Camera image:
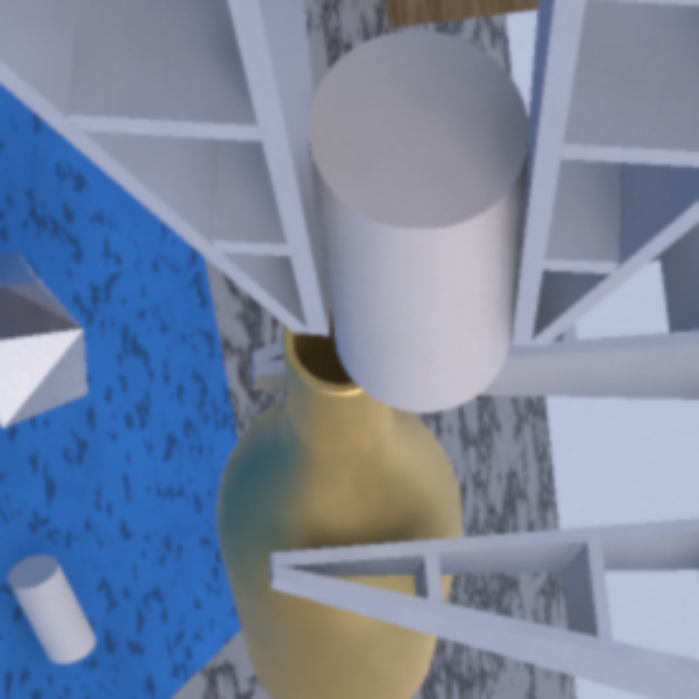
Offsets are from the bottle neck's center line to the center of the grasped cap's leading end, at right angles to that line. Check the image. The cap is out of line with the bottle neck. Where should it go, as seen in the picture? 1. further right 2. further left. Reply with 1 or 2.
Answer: 2

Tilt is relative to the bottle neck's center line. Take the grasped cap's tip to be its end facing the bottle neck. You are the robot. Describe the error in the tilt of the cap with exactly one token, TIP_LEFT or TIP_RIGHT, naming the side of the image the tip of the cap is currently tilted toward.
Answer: TIP_RIGHT

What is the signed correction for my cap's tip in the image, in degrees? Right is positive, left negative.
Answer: -3°

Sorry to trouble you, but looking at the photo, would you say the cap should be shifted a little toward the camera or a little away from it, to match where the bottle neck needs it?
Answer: away

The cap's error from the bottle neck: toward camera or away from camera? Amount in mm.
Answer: Toward camera, 2 mm.

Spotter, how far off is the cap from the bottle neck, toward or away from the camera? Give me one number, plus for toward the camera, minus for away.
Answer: +2 mm

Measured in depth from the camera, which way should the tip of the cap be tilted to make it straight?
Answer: Away from the camera

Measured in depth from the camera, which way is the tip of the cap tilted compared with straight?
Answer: Toward the camera

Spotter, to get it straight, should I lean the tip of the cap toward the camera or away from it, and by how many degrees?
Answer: Away from the camera, 3°
